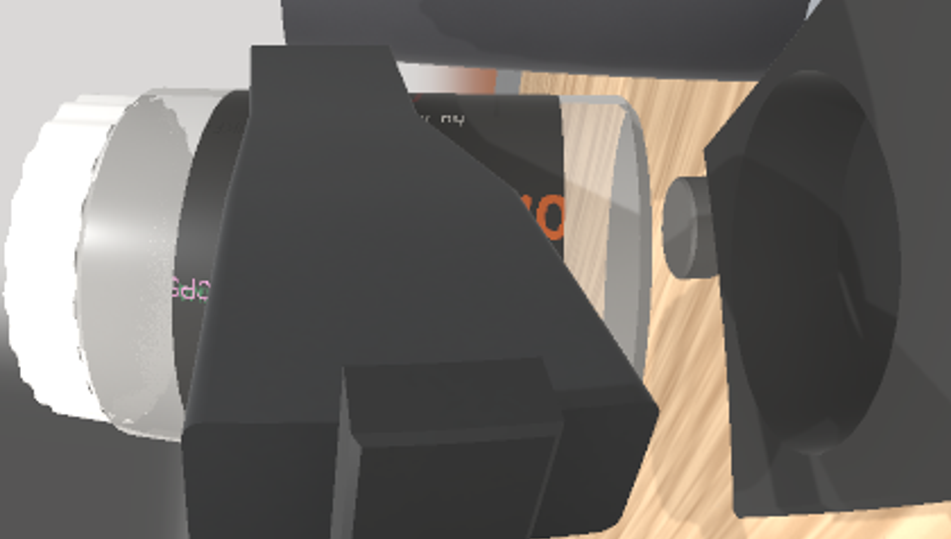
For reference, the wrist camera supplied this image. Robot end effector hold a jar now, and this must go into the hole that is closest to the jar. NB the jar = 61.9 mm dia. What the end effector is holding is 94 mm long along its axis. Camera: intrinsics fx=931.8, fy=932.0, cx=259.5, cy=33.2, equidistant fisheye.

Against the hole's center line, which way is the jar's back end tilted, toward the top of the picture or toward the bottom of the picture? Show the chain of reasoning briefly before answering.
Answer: Leading end at (624, 285)
50 mm back along its center line: (323, 274)
If it were straight, that would be at (317, 288)
The difference has a component of 13.3 px toward the top of the picture
At about 6.04 px/mm, that's 13.3 / 6.04 = 2.2 mm
Its back end leans asin(2.2 / 50) = 3° that way, so its leading end points toward the bottom of the picture
So: Up
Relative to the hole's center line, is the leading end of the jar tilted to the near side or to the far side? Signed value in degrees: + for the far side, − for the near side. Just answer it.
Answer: -9
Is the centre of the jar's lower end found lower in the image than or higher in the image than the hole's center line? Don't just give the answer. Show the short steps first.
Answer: Leading end at (624, 285), hole at (801, 263)
Gap along the axis ≈ 31.6 mm
Pushed straight in, it lands at (795, 275)
Its miss has a component of 12.3 px toward the bottom of the picture
Scale that way ≈ 5.9 px/mm
Offset = 12.3 / 5.9 = 2.1 mm
So: Lower
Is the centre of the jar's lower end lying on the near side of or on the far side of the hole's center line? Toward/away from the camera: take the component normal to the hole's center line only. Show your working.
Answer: Leading end at (624, 285), hole at (801, 263)
Gap along the axis ≈ 31.6 mm
Pushed straight in, it lands at (795, 275)
Its miss has a component of 6.4 px to the far side
Scale that way ≈ 2.53 px/mm
Offset = 6.4 / 2.53 = 2.5 mm
So: Far side
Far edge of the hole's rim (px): (731, 268)
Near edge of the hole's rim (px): (900, 253)
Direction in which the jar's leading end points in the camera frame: [0.96, 0.01, -0.26]
